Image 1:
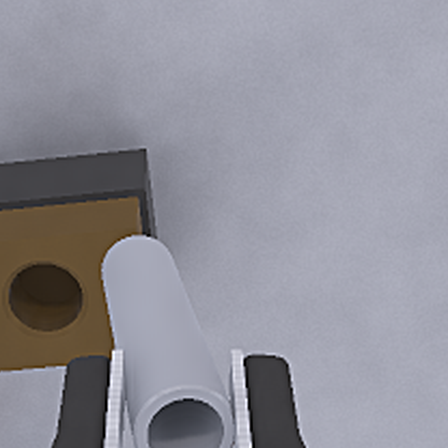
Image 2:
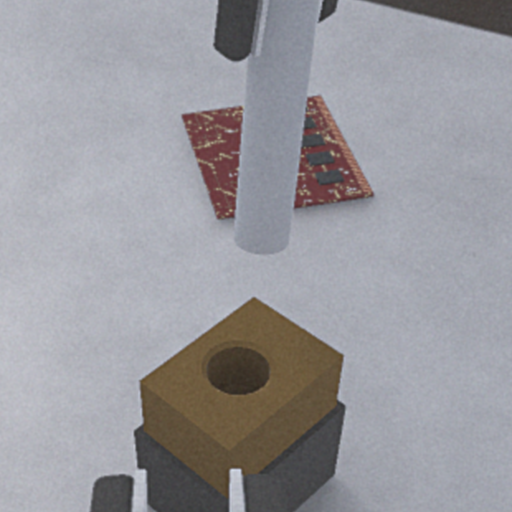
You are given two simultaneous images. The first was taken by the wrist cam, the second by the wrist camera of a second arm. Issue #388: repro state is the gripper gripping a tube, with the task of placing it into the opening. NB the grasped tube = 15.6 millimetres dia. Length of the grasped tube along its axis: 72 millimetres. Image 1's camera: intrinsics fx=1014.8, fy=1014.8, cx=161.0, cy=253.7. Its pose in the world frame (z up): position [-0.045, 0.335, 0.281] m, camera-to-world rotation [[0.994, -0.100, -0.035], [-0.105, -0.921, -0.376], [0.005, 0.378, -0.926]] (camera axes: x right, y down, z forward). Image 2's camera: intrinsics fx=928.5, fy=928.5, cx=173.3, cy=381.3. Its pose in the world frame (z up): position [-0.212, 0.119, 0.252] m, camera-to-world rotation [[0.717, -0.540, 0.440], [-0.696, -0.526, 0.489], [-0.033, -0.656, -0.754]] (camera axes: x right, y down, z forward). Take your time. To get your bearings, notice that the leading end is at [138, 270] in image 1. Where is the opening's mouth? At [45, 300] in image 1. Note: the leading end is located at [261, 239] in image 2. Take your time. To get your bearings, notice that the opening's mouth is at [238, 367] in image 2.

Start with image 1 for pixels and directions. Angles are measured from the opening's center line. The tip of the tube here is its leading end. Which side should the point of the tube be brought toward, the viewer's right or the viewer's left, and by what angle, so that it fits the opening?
The viewer's right, 6°
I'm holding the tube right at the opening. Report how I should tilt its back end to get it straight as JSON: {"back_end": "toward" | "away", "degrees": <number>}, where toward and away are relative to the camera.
{"back_end": "away", "degrees": 4}
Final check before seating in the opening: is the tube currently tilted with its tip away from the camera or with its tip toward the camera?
It is tilted with its tip 4° away from the camera.
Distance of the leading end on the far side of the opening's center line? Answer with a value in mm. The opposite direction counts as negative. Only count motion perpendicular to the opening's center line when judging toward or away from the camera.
-21
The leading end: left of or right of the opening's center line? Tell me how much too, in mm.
right, 20 mm
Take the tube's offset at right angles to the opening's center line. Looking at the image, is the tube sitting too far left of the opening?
No
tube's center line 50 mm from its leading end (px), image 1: [167, 370]
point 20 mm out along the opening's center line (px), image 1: [36, 338]
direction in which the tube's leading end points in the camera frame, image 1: [-0.12, -0.32, 0.94]
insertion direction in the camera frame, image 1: [-0.01, -0.38, 0.93]
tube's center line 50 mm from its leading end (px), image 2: [278, 66]
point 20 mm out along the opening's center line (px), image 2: [239, 316]
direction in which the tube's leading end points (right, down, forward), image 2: [-0.02, 0.74, 0.67]
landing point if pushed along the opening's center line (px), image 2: [258, 297]
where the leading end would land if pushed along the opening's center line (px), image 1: [139, 232]
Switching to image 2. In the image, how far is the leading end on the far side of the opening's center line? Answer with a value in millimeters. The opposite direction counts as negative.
28
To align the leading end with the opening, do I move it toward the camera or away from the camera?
toward
